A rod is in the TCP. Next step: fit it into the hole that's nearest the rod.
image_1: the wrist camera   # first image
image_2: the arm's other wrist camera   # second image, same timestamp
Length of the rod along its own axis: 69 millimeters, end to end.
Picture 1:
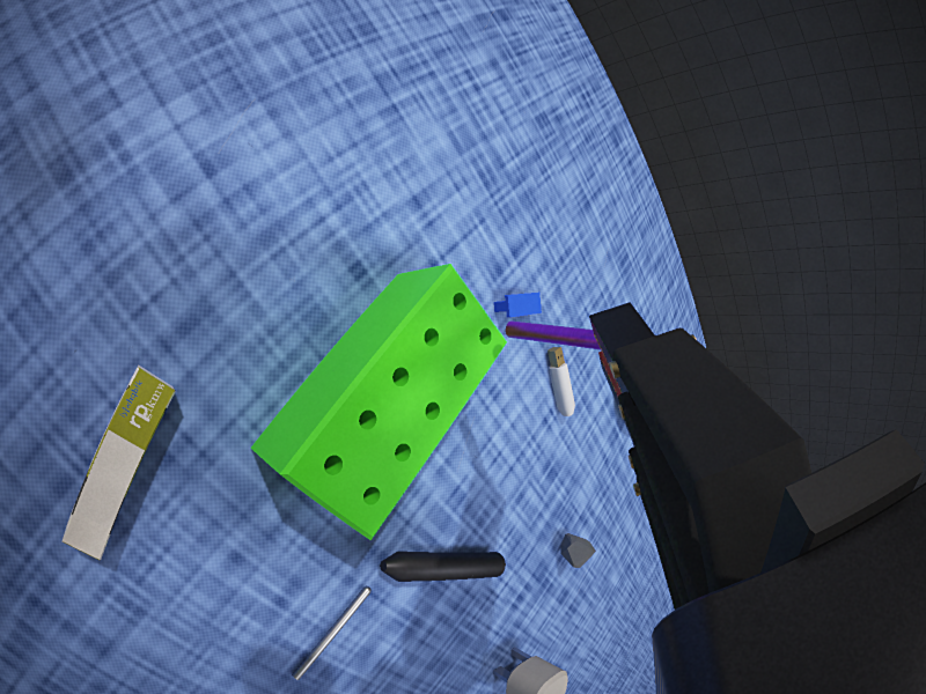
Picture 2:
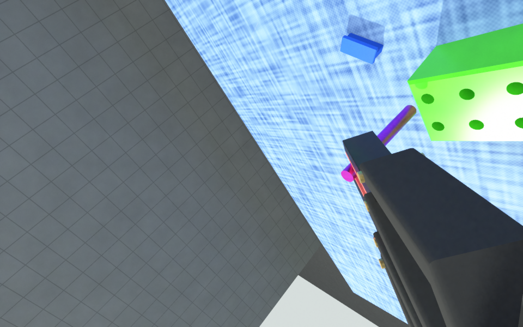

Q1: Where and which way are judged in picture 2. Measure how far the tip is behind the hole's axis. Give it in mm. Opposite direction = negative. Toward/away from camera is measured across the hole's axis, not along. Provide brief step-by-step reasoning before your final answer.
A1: Picture 2: tip at (410, 110), hole at (427, 98)
Picture 1: tip at (510, 329), hole at (485, 336)
Let g be the gap along the axis, d the offset away from picture 2's camera, and s the offset to the right in picture 2
s ≈ -4.0 mm
In picture 2 it looks 10.3 mm out along the axis: 0.66 g + 0.75 d + 0.01 s = 10.3
In picture 1 it looks -3.1 mm across the axis (down is positive): -1.0 d - 0.01 s = -3.1
Solving: g = 12.1 mm, d = 3.1 mm
So: 3.1

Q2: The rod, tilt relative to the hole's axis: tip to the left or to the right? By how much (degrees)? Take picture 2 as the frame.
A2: Right, 4°

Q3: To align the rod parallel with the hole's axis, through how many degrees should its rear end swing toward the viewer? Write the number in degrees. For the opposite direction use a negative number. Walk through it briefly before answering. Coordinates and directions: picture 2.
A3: If it were straight, the rod would be seen about 44° from end-on
It's seen about 39° from end-on
Its rear end leans 44 - 39 = 5° toward the viewer, so its tip points away from the viewer
So: -5
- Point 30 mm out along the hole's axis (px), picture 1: (536, 336)
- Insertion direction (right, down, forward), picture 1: [-0.65, -0.02, 0.76]
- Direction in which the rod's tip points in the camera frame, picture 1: [-0.70, -0.12, 0.70]
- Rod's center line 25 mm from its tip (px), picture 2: (390, 131)
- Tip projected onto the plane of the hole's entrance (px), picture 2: (419, 98)
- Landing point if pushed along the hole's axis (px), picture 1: (491, 329)
